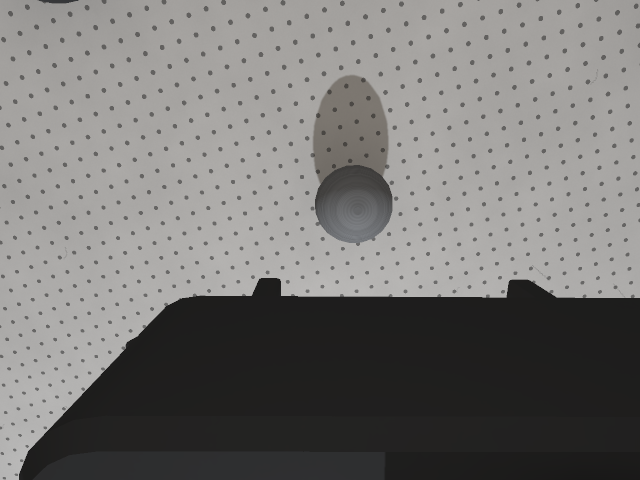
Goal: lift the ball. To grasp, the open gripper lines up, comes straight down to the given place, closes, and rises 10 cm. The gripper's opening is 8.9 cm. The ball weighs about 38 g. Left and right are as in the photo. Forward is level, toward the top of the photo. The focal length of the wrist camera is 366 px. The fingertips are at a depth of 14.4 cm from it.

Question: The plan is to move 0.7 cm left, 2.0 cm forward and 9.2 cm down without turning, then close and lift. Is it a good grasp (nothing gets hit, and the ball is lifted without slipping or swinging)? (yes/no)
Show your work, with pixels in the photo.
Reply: Open fingertips: (282, 205) and (425, 206)
Their height above the table: 3.0 cm
Way in: clear.
The fingers overlap it by 1.9 cm from their tips.
Width at the pads: 4.7 cm
Once gripped, the pads press on it about 10° from head-on.
Weight: about 38 g
Center of mass: (353, 204), 0.0 cm horizontally from the middle of where it's gripped
The pads can hold that.
Answer: yes

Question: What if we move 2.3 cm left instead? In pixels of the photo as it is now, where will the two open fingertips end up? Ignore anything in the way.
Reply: (221, 293) and (447, 294)

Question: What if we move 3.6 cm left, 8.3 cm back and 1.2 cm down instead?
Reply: (212, 445) and (398, 445)

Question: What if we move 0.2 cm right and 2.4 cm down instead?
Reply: (290, 273) and (485, 274)

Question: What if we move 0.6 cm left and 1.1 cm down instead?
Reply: (270, 282) and (479, 283)

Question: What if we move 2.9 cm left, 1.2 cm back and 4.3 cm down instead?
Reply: (233, 282) and (405, 283)

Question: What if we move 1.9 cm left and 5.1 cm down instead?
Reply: (254, 255) and (422, 256)

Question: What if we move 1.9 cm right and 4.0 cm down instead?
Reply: (327, 261) and (504, 262)

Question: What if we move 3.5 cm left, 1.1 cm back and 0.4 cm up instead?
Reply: (190, 323) and (419, 324)
